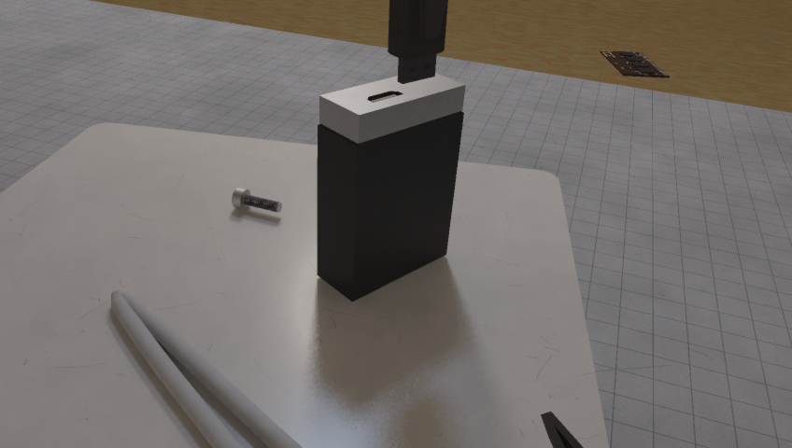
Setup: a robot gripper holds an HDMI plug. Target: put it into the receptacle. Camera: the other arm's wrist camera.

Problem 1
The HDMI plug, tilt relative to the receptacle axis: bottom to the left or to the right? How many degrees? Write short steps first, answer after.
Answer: Bottom at (414, 78)
20 mm back along its center line: (418, 18)
If it were straight, that would be at (419, 18)
The difference has a component of 1.6 px to the left
At about 3.13 px/mm, that's 1.6 / 3.13 = 0.5 mm
Its top leans asin(0.5 / 20) = 1° that way, so its bottom points to the right
Final answer: 1° right

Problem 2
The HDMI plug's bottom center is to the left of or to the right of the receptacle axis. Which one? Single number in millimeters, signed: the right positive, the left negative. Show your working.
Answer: Bottom at (414, 78), receptacle at (384, 96)
Gap along the axis ≈ 7.8 mm
Pushed straight in, it lands at (412, 100)
Its miss has a component of 29.2 px to the right
Scale that way ≈ 2.92 px/mm
Offset = 29.2 / 2.92 = 10.0 mm
Final answer: +10.0

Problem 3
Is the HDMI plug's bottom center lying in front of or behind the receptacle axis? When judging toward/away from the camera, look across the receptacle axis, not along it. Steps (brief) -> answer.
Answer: Bottom at (414, 78), receptacle at (384, 96)
Gap along the axis ≈ 7.8 mm
Pushed straight in, it lands at (412, 100)
Its miss has a component of 2.8 px toward the viewer
Scale that way ≈ 1.05 px/mm
Offset = 2.8 / 1.05 = 2.7 mm
Final answer: in front

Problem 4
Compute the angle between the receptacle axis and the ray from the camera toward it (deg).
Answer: 69

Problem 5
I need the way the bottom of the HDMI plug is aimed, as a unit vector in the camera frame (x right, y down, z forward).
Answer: [-0.03, 0.85, 0.53]
